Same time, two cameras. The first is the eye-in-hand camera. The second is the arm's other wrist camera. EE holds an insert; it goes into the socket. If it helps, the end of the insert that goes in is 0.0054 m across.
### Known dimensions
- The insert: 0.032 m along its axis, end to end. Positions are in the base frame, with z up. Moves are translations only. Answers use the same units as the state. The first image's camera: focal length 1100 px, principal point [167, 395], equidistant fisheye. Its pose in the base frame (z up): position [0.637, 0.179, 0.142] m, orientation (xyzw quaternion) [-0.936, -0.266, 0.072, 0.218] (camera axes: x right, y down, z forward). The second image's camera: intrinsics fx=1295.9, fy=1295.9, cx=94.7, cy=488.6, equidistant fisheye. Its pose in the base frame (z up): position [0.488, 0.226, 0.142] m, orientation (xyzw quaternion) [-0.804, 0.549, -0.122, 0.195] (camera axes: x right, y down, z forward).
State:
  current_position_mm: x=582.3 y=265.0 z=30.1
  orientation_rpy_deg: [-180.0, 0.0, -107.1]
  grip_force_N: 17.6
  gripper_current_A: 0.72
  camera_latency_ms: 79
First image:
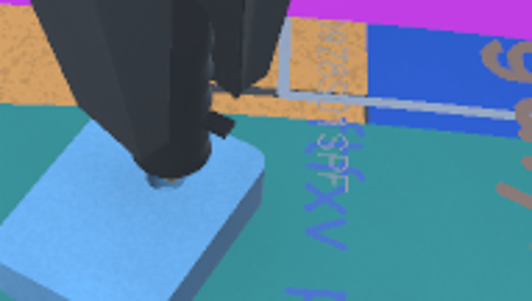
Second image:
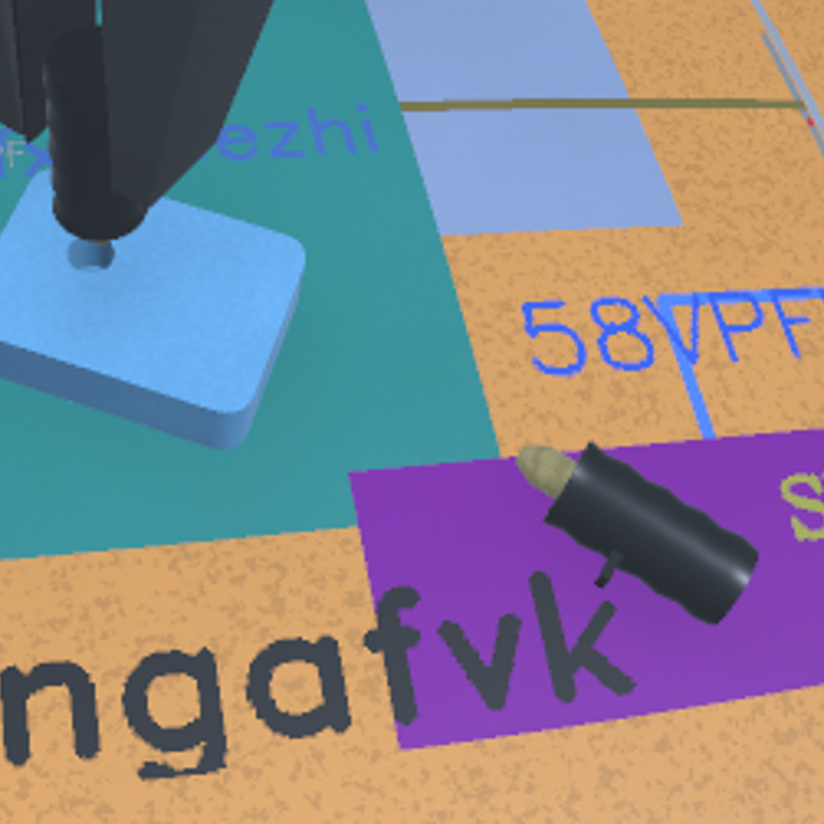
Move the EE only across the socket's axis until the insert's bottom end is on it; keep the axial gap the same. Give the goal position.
x=580.7 y=265.8 z=30.1

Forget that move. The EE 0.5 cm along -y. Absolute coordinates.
x=582.3 y=260.0 z=30.1
